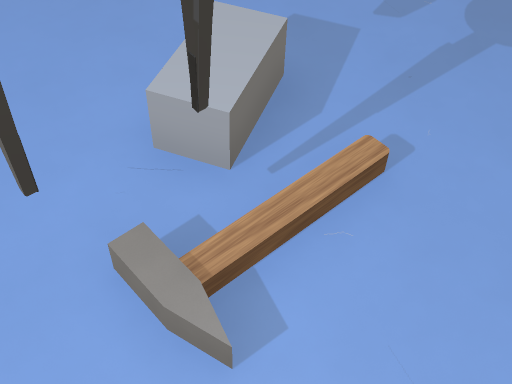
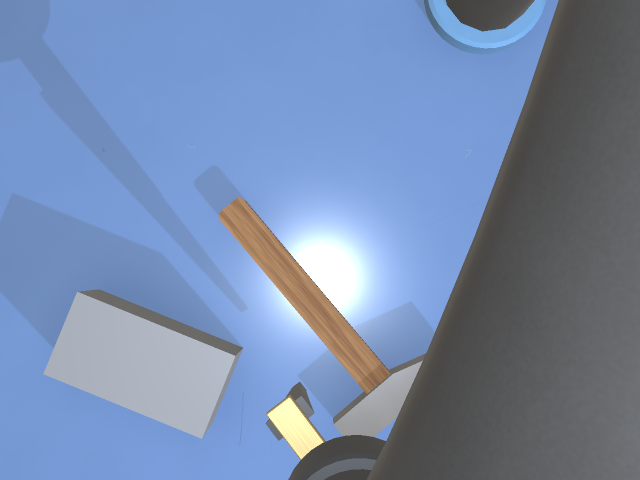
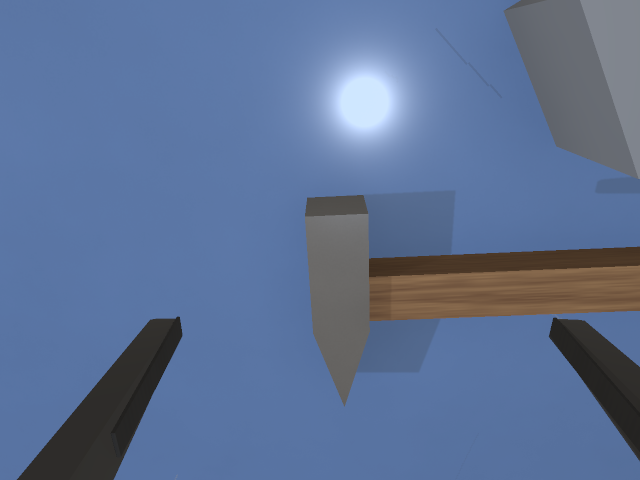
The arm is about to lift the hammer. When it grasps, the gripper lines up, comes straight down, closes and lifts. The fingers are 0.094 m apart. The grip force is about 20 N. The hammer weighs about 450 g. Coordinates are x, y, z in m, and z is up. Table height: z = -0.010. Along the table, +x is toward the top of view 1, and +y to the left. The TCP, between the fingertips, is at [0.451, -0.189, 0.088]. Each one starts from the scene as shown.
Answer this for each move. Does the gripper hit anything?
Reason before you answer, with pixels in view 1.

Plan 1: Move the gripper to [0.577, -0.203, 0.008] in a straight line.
Path of the gripper's tip: [120, 146] to [178, 105]
Height above the table: 0.098 m to 0.018 m
After 0.082 m, a finger hits the box at [214, 89].
Answer: Yes.

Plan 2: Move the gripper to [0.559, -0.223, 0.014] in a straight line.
Path of the gripper's tip: [120, 146] to [203, 115]
Height above the table: 0.098 m to 0.024 m
After 0.081 m, a finger hits the box at [232, 94].
Answer: Yes.
